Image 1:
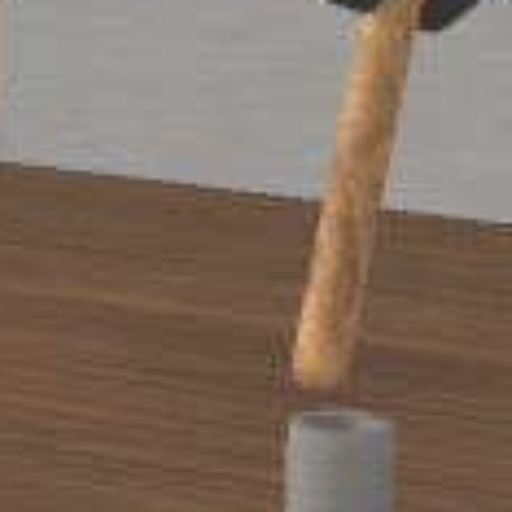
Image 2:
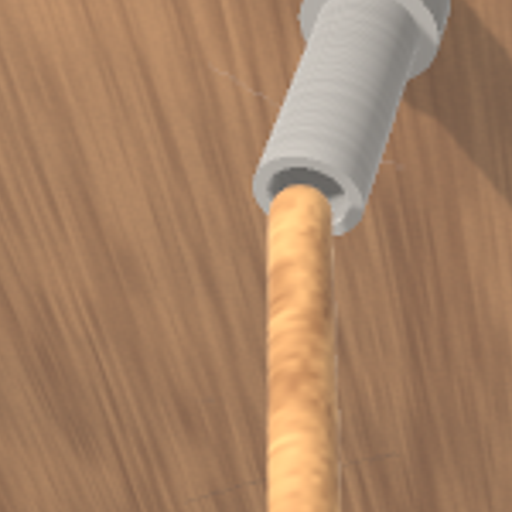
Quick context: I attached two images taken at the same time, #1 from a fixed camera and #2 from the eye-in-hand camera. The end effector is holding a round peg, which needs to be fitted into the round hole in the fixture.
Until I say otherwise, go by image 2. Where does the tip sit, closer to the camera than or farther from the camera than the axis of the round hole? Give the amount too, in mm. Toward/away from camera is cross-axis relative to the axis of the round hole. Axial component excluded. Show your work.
Image 2: tip at (300, 193), round hole at (308, 197)
Image 1: tip at (314, 390), round hole at (341, 422)
Let g be the gap along the axis, d the offset away from image 2's camera, and s the offset to the right in image 2
s ≈ -0.8 mm
In image 2 it looks -0.1 mm out along the axis: 0.76 g + 0.65 d = -0.1
In image 1 it looks 3.0 mm out along the axis: 0.97 g - 0.17 d + 0.15 s = 3.0
Solving: g = 2.6 mm, d = -3.2 mm
Answer: 3.2 mm closer
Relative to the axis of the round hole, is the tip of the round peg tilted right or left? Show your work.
Tip at (300, 193)
30 mm back along its center line: (304, 485)
If it were straight, that would be at (197, 474)
The difference has a component of 104.6 px right
At about 13.12 px/mm, that's 104.6 / 13.12 = 8.0 mm
Its tail end leans asin(8.0 / 30) = 15° that way, so its tip points left
Answer: Left
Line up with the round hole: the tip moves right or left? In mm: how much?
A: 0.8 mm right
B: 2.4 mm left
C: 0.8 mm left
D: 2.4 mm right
A
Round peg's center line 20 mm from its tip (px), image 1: (354, 193)
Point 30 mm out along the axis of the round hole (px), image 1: (351, 124)
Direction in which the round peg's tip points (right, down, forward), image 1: [-0.20, 0.98, 0.02]
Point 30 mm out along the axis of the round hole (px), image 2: (209, 469)
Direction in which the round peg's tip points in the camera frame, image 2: [-0.06, -0.72, 0.69]
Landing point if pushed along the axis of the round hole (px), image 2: (308, 172)
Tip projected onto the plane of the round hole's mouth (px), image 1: (313, 416)
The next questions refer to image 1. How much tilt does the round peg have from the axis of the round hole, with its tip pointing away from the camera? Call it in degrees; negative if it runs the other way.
-13
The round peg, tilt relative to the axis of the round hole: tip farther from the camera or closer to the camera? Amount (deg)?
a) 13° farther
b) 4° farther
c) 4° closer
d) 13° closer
d
